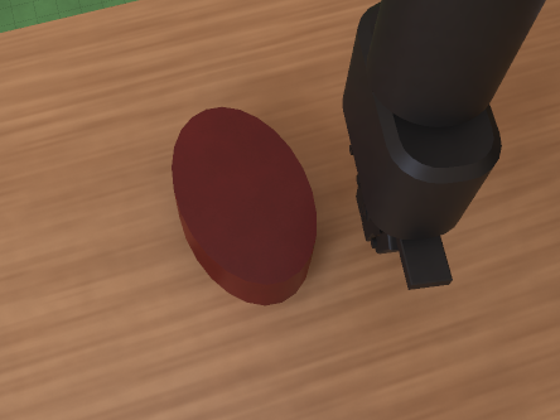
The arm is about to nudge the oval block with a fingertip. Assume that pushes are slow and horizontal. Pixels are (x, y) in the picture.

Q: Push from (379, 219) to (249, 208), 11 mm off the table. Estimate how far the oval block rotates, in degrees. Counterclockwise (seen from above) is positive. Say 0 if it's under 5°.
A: 0
